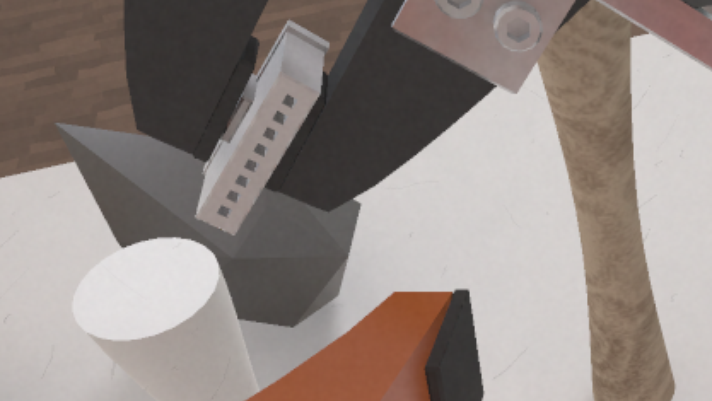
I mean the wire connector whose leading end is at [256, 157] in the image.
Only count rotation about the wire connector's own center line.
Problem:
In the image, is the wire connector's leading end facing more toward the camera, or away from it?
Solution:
Toward
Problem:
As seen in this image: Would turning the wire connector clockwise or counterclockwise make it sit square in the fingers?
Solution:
Counterclockwise
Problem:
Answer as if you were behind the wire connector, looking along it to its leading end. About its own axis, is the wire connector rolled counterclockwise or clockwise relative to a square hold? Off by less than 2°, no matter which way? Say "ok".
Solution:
Counterclockwise
